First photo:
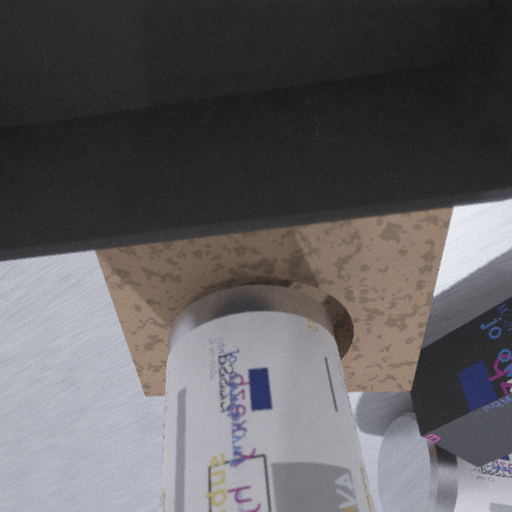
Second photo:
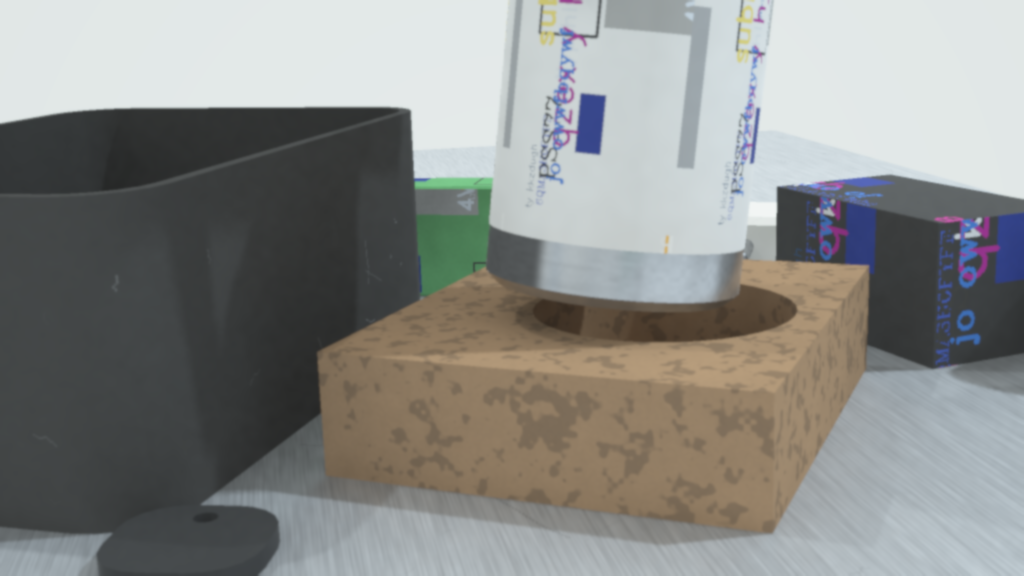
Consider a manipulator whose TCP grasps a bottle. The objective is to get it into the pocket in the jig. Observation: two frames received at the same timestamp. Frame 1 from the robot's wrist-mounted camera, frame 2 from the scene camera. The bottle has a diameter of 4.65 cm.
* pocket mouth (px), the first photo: (273, 336)
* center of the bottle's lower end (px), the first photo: (250, 331)
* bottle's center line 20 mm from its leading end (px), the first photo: (256, 396)
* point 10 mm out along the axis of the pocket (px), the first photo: (273, 364)
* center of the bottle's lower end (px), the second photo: (610, 288)
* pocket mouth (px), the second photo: (663, 307)
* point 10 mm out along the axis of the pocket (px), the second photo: (663, 255)
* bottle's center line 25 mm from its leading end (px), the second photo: (624, 153)
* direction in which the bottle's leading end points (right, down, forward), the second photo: [-0.09, 0.98, 0.16]
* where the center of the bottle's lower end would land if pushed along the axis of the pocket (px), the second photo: (610, 312)
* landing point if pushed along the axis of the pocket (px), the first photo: (251, 319)

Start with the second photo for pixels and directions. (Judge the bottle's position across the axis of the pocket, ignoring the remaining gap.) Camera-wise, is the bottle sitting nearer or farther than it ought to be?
nearer

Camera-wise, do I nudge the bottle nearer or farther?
farther

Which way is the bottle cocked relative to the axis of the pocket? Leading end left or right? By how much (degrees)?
7 degrees left

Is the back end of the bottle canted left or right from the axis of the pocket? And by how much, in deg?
7 degrees right

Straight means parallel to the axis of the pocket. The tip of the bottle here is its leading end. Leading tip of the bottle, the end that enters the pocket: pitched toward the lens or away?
Toward the lens
